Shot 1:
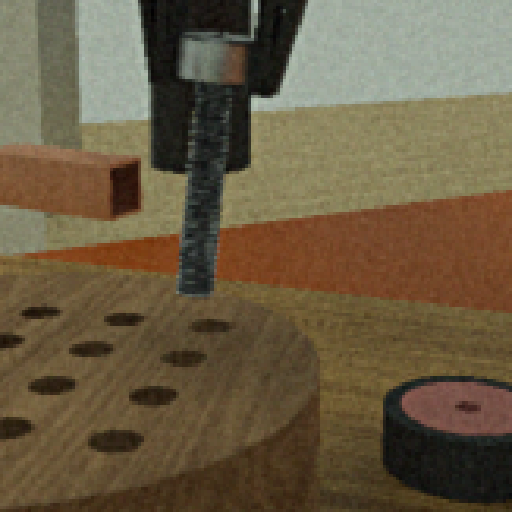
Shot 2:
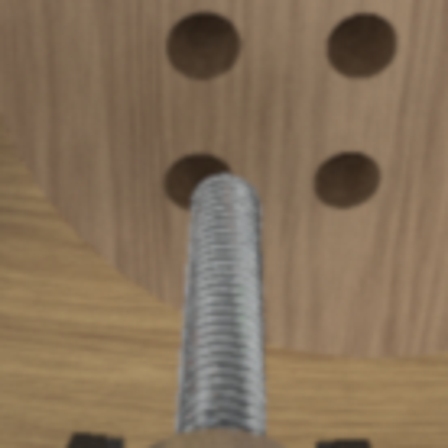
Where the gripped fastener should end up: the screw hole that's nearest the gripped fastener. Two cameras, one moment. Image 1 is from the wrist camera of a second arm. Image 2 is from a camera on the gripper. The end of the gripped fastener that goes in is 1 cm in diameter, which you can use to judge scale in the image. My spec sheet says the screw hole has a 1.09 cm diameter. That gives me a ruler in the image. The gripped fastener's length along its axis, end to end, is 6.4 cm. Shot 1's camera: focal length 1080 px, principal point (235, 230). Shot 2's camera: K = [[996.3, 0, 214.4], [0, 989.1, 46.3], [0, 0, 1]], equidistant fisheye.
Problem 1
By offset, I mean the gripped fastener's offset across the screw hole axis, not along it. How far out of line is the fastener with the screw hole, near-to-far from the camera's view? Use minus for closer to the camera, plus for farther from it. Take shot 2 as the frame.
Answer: -2.2 mm
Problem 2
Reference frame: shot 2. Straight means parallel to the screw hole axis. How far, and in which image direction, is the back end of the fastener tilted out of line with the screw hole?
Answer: 6° to the left
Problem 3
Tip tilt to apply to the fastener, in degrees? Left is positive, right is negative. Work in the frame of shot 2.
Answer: +6°
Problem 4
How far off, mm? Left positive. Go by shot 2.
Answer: -3.7 mm
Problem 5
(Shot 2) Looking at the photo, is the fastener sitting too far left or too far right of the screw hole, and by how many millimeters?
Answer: Too far right, 3.7 mm
